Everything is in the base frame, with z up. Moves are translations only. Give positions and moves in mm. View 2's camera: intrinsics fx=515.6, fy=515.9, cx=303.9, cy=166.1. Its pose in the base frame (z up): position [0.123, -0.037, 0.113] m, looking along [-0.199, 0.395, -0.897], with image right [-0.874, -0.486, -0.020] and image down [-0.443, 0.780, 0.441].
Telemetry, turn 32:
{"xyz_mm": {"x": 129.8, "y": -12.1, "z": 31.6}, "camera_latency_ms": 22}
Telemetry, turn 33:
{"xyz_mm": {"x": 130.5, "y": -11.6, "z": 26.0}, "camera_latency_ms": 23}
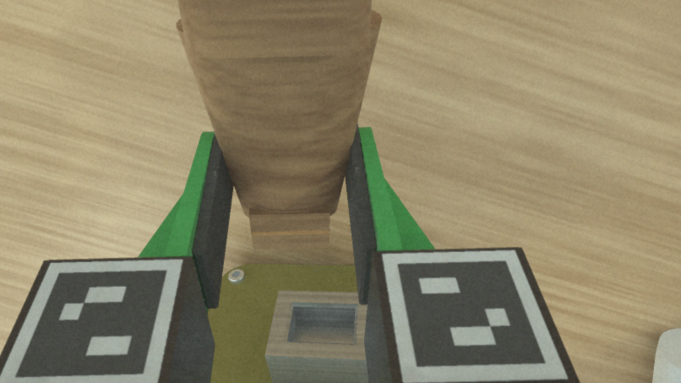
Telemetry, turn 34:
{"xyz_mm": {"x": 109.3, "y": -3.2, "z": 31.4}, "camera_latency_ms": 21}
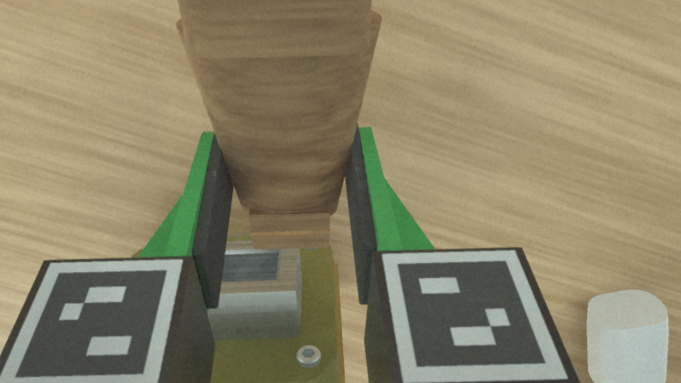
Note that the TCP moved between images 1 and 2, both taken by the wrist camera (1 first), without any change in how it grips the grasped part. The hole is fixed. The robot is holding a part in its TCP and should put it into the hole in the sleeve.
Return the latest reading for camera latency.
21 ms

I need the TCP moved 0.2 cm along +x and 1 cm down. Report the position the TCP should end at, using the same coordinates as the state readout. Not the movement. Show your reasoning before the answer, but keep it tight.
Now at {"x": 109.3, "y": -3.2, "z": 31.4}
Move by {"x": 2.0, "y": 0.0, "z": -10.0}
x: 109.3 + 2.0 = 111.3
y: -3.2 + 0.0 = -3.2
z: 31.4 - 10.0 = 21.4
So: {"x": 111.3, "y": -3.2, "z": 21.4}
